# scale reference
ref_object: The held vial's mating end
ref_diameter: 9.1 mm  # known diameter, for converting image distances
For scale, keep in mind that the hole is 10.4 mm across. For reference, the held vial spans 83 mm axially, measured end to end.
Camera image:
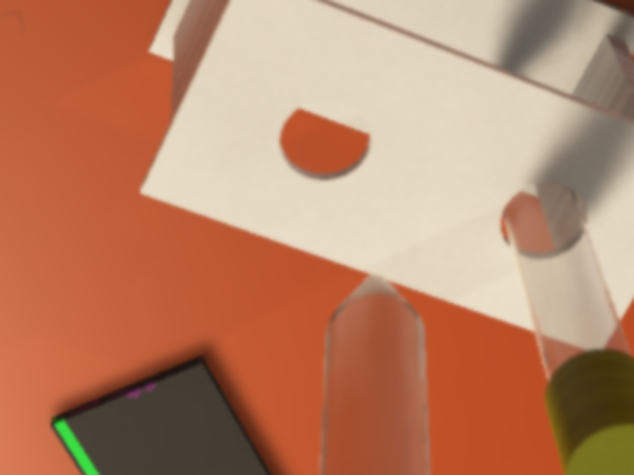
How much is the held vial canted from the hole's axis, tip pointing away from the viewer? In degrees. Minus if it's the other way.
-1
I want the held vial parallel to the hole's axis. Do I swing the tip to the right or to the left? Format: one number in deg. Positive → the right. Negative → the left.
-5
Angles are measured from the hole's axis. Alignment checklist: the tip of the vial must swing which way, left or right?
left
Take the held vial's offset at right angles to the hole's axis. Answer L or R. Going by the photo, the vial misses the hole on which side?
R
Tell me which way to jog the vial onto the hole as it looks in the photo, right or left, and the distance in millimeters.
Left, 3.2 millimeters
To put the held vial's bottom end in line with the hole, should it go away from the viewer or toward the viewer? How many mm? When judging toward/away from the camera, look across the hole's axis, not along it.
away, 3.6 mm
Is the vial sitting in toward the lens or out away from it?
in
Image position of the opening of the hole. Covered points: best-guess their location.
(325,140)
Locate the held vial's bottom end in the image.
(375,284)
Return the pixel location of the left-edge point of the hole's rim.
(279,146)
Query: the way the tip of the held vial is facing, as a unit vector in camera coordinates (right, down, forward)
[-0.02, -0.45, 0.89]
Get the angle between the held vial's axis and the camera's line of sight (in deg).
34°
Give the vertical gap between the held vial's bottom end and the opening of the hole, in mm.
36.4 mm
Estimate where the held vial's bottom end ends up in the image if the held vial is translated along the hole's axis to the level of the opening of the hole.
(349,109)
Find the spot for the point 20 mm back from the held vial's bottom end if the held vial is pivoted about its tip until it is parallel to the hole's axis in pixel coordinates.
(394,411)
